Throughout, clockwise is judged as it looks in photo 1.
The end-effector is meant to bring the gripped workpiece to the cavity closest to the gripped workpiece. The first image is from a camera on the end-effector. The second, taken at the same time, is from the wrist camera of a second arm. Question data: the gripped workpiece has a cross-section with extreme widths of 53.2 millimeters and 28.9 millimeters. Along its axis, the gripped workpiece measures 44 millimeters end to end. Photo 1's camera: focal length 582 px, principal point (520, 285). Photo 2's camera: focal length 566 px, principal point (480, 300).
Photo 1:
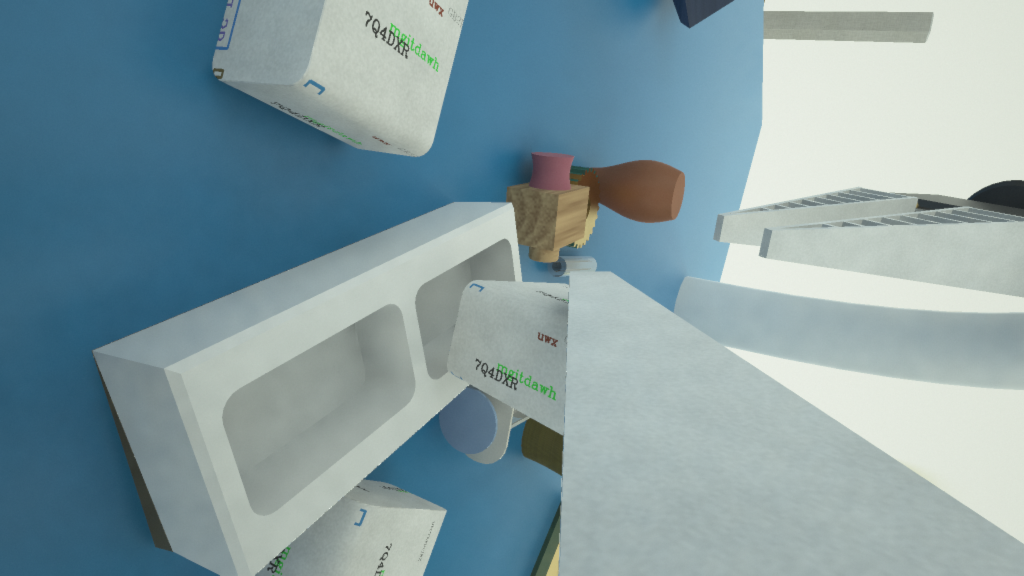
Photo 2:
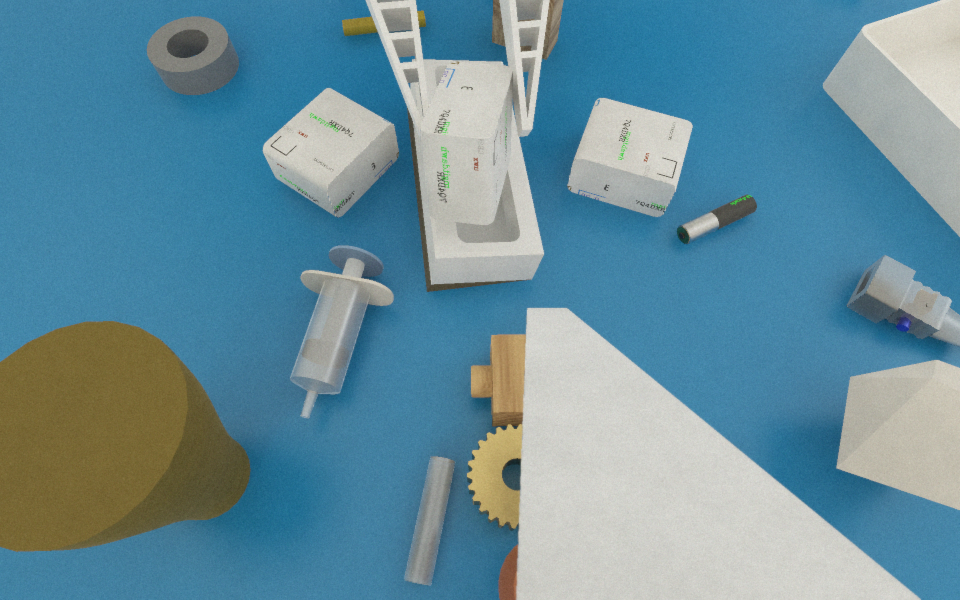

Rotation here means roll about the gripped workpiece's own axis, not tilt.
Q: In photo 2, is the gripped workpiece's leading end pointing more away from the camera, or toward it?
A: Away
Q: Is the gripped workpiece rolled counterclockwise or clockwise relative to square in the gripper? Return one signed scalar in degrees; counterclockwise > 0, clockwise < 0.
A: -20
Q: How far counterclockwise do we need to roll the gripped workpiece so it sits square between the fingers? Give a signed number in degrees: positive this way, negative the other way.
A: +20
